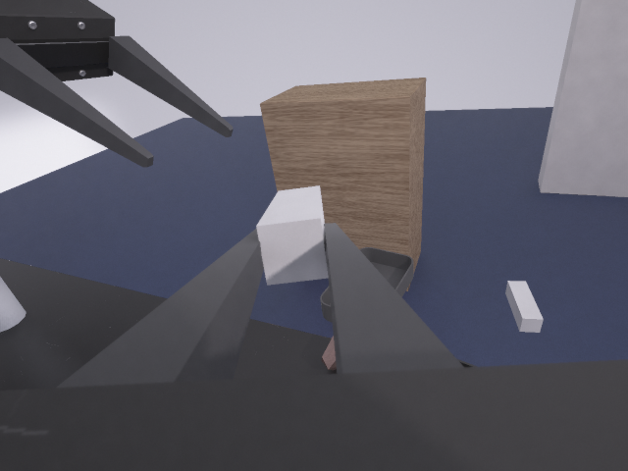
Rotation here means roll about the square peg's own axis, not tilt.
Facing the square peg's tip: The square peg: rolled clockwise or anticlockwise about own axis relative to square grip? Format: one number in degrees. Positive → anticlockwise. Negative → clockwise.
-4.2
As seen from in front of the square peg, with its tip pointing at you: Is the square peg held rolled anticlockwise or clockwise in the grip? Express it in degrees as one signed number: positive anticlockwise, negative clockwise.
-4.2
